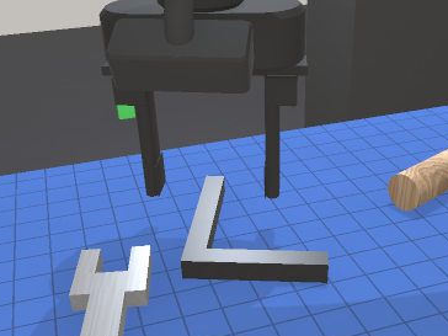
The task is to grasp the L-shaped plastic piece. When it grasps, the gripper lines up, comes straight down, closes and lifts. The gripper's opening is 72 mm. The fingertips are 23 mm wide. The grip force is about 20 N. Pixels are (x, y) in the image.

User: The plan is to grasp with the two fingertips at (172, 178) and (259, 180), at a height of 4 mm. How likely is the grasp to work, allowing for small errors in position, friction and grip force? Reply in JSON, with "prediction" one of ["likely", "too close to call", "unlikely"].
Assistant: {"prediction": "too close to call"}
